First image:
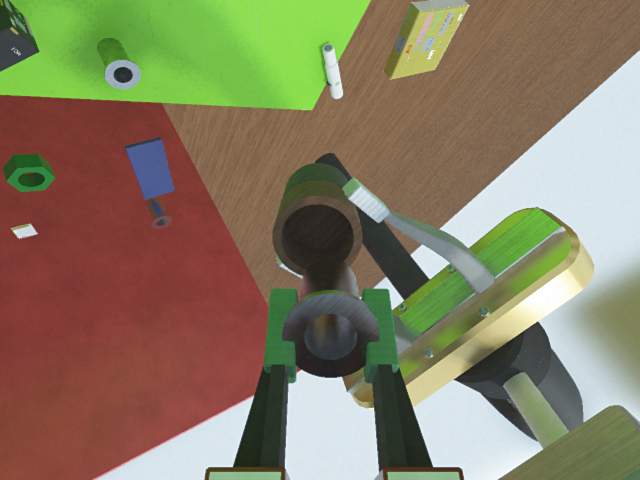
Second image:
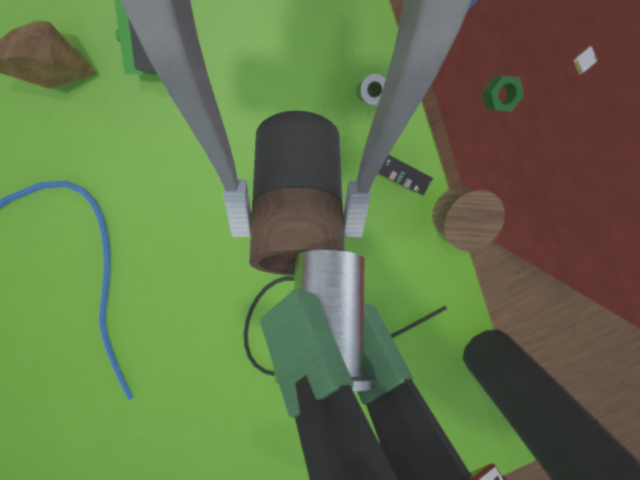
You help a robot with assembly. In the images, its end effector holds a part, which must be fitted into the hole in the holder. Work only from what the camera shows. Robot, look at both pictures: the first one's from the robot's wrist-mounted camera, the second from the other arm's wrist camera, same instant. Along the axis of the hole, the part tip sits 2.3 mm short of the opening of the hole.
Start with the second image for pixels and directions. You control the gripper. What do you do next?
Tilt the part's tail end 4 degrees right and 4 degrees toward the camera, pivoting on its tip. Move the part 10.0 mm left and 14.0 mm away from the camera. Then slide it straight in.
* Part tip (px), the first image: (329, 284)
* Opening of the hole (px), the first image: (317, 239)
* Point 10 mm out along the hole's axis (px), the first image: (317, 251)
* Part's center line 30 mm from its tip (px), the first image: (330, 331)
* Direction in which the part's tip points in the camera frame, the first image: [0.01, -0.32, 0.95]
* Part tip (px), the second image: (330, 258)
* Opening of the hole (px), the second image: (297, 264)
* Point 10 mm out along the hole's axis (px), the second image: (297, 295)
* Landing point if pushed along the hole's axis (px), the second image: (330, 250)
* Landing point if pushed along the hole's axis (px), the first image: (328, 281)
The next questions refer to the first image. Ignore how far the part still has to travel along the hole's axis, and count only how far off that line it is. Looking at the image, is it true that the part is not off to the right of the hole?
No
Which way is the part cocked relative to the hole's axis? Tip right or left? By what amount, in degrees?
0 degrees
